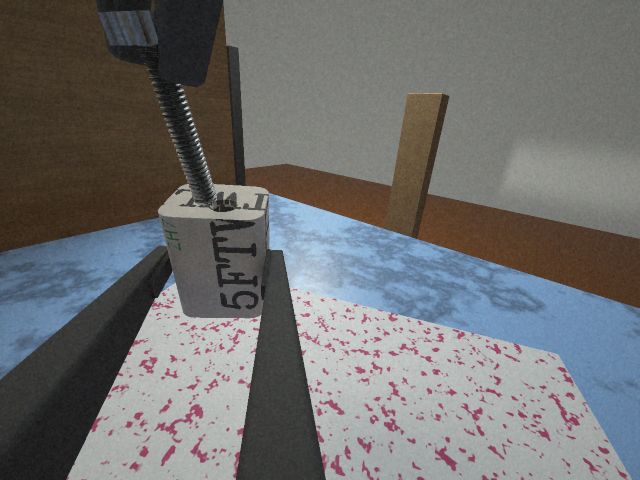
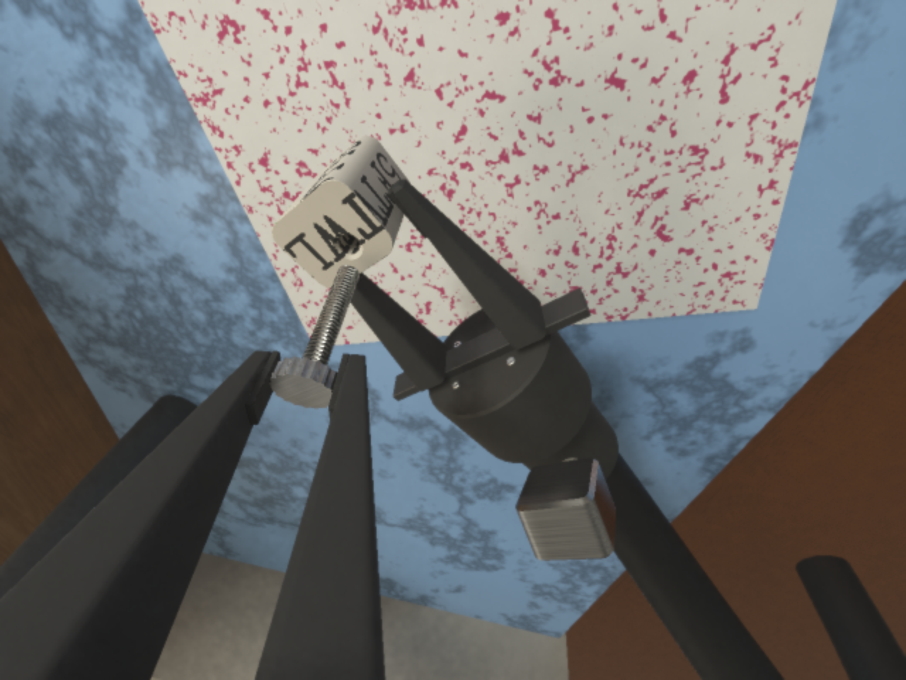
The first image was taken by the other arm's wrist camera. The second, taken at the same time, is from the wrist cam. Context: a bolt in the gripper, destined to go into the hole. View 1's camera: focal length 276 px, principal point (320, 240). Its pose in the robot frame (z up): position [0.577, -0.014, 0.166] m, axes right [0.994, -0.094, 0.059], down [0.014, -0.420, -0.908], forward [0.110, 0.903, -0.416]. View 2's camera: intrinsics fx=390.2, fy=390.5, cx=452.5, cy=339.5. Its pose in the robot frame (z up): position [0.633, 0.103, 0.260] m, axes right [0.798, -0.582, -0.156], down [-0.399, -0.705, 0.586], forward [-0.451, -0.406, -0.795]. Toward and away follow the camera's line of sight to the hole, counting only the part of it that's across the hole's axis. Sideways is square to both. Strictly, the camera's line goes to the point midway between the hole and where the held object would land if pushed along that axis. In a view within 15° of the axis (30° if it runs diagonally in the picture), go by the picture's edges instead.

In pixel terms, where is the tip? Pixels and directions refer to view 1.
(206, 199)
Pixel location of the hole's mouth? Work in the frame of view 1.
(223, 205)
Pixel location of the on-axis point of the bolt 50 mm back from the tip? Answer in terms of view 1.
(145, 20)
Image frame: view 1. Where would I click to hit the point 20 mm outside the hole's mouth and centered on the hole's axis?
(217, 153)
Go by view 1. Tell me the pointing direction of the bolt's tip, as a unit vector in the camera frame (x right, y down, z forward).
[0.03, 0.77, 0.63]
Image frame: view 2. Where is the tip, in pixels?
(349, 272)
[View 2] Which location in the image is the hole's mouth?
(347, 246)
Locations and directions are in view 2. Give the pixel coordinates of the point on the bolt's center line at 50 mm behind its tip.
(304, 387)
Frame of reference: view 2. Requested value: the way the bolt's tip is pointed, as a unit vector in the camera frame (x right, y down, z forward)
[0.10, -0.78, 0.62]
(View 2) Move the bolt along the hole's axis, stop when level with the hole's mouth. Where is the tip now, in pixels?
(352, 264)
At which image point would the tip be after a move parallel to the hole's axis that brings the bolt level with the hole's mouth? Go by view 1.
(208, 212)
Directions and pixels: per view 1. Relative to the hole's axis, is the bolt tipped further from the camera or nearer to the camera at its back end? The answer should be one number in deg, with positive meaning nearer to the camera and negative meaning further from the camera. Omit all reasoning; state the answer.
4
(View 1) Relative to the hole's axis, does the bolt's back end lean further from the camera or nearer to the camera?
nearer
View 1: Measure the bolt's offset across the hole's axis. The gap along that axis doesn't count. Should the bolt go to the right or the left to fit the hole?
It should go to the right.
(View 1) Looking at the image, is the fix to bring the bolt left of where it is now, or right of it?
The fix is to bring it right.
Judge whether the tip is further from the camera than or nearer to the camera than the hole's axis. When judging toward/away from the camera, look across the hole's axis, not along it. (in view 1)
nearer
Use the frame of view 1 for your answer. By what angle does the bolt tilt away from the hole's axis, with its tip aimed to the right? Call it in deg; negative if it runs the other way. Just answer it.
9
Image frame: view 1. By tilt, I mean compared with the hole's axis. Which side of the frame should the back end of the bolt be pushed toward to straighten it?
Right
